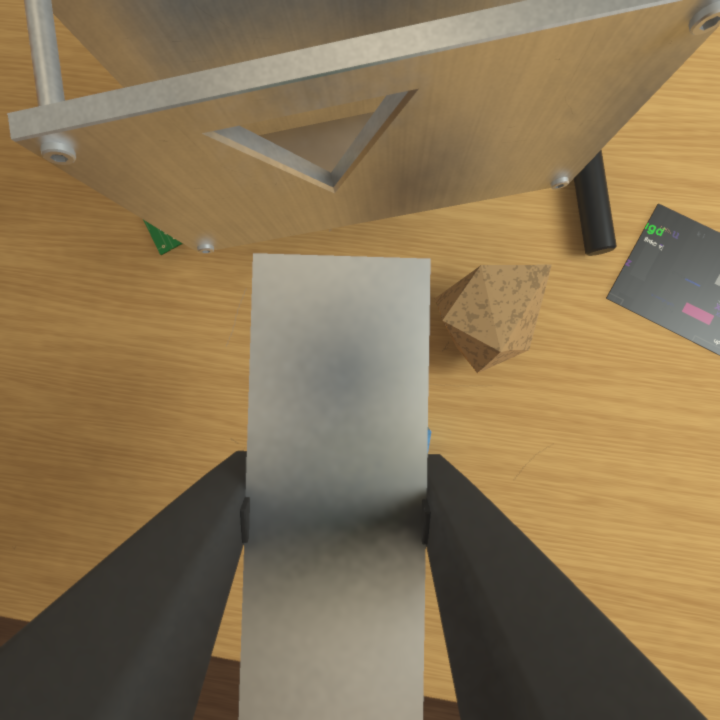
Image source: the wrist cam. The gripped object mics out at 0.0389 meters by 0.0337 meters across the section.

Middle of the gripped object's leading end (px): (342, 268)
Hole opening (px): (319, 146)
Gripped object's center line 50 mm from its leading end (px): (338, 473)
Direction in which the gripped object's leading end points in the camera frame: [0.02, -1.00, 0.03]
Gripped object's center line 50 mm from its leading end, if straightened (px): (374, 471)
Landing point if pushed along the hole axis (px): (322, 143)
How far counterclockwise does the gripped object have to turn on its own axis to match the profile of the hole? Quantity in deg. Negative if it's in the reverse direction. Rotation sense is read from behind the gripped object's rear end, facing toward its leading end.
6
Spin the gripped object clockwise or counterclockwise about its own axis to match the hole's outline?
Counterclockwise
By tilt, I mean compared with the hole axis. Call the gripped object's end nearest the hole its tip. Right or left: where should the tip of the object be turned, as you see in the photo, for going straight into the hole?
left
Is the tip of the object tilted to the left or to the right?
The tip is tilted to the right.
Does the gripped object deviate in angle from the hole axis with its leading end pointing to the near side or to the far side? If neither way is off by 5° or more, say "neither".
neither
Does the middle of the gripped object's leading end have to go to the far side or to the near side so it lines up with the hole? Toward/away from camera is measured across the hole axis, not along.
Far side
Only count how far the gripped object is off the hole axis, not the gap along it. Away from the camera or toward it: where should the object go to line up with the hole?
Away from it
